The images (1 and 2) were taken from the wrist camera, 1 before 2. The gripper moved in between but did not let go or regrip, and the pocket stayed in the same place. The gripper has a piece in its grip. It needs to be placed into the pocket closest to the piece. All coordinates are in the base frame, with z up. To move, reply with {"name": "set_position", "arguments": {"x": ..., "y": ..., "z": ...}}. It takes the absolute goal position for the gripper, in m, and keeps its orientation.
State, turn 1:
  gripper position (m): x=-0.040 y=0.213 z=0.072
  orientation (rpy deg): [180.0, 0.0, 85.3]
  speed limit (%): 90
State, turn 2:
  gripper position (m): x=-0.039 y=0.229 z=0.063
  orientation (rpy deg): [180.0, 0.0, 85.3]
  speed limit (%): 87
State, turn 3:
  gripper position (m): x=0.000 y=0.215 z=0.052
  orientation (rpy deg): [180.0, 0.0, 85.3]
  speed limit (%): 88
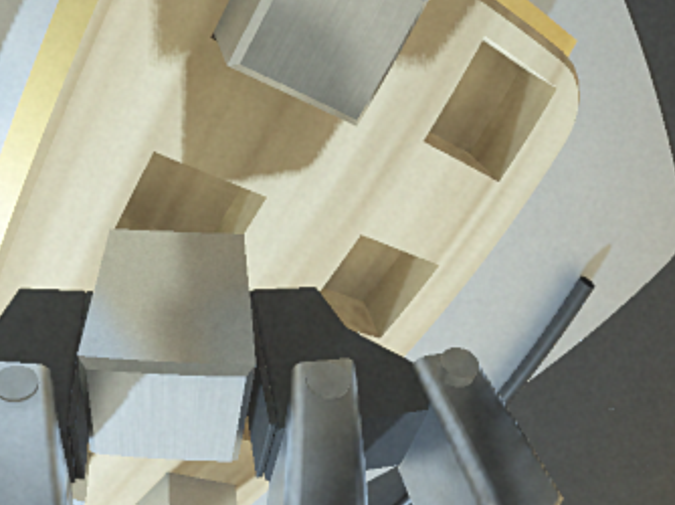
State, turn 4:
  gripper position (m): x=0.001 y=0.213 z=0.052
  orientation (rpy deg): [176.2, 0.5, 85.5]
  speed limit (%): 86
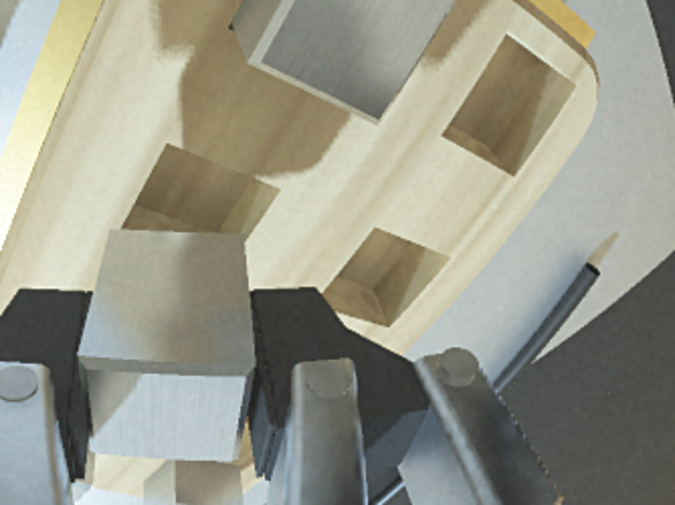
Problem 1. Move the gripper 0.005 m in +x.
{"name": "set_position", "arguments": {"x": 0.006, "y": 0.213, "z": 0.052}}
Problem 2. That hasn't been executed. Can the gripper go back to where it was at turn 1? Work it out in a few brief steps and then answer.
Now at x=0.001 y=0.213 z=0.052
Move by x=-0.041 y=0.000 z=0.020
x: 0.001 - 0.041 = -0.040
y: 0.213 + 0.000 = 0.213
z: 0.052 + 0.020 = 0.072
Answer: {"name": "set_position", "arguments": {"x": -0.040, "y": 0.213, "z": 0.072}}
